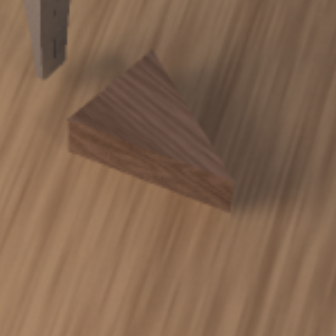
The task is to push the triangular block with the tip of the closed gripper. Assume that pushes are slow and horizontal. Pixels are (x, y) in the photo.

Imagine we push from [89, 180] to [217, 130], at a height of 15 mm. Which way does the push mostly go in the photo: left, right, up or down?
right

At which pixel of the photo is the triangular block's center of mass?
[149, 132]

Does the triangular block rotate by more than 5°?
Yes.
